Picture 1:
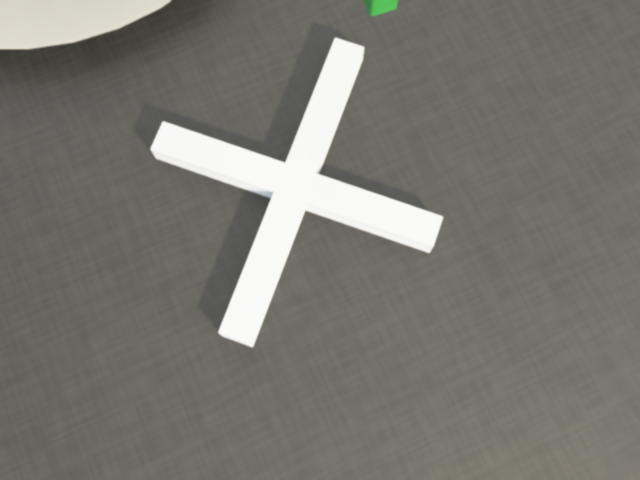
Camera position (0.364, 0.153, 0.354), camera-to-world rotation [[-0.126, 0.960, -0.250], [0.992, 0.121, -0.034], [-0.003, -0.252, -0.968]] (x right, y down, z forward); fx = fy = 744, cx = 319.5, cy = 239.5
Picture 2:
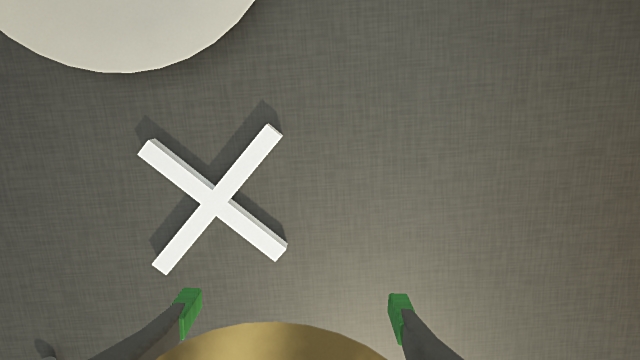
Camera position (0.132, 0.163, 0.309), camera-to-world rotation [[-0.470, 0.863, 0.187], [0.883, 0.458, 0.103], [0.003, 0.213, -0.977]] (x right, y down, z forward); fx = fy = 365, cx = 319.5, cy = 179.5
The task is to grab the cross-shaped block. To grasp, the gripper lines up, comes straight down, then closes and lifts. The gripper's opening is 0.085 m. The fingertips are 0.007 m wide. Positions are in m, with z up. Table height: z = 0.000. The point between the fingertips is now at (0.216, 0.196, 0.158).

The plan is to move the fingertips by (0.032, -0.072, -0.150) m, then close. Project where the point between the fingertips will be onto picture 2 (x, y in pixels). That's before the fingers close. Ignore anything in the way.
(214, 200)

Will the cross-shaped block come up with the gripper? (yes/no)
yes
